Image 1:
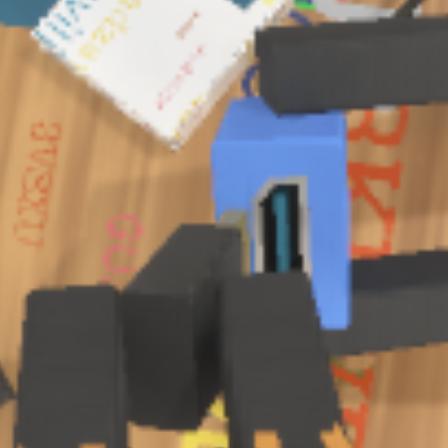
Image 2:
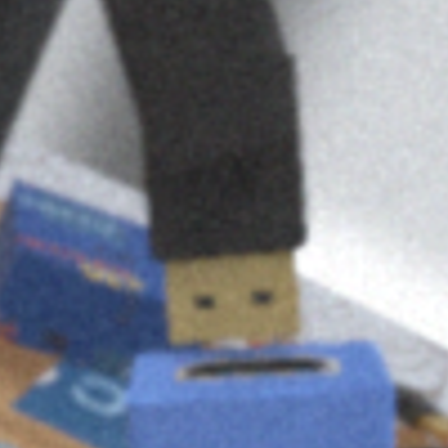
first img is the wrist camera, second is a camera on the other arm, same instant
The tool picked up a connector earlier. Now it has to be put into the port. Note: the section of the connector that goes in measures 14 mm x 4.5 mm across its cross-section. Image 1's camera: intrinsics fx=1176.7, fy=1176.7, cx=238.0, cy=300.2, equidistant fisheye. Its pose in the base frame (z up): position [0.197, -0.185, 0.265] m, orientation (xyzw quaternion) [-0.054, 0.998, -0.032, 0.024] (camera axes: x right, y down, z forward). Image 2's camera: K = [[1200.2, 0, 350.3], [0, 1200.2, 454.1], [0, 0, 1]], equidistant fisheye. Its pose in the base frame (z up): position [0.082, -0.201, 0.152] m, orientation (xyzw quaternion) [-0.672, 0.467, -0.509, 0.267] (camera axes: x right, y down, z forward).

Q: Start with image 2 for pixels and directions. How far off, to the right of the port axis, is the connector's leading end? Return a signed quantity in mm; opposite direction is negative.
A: -1.9

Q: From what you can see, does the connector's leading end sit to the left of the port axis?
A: Yes

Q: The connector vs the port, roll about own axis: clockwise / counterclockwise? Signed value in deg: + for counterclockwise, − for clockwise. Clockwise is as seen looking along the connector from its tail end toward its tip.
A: -0.9

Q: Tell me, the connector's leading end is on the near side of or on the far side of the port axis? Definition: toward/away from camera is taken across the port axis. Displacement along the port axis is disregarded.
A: Far side

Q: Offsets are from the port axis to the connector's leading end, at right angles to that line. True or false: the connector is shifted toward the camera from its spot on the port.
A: False

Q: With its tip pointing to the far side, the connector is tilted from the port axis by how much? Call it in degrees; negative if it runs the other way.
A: -10.9
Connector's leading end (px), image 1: [234, 258]
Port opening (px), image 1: [281, 238]
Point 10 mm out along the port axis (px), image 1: [277, 267]
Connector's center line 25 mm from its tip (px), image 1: [172, 345]
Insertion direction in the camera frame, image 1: [0.09, -0.40, 0.91]
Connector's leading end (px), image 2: [237, 338]
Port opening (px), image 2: [257, 367]
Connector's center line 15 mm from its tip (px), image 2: [226, 199]
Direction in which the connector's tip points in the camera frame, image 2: [0.07, 0.98, 0.17]
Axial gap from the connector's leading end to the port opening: 1.5 mm
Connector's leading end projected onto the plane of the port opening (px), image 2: [238, 352]
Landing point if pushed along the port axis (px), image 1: [235, 253]

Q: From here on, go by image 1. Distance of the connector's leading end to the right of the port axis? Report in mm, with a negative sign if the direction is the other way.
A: -5.5

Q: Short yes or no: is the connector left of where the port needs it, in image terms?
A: Yes

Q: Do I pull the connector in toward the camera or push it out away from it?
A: Pull it in toward the camera, 3.4 mm.

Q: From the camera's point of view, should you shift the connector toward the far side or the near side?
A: The near side
